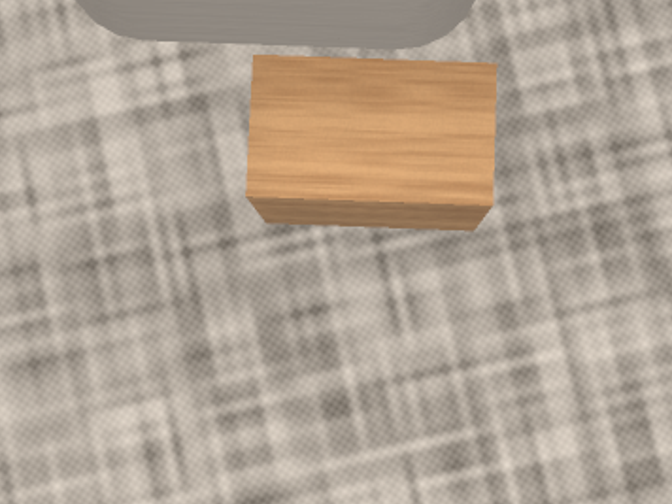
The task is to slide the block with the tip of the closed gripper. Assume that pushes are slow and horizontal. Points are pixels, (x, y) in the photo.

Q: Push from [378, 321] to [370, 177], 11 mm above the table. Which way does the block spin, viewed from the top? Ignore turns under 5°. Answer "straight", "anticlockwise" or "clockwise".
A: straight
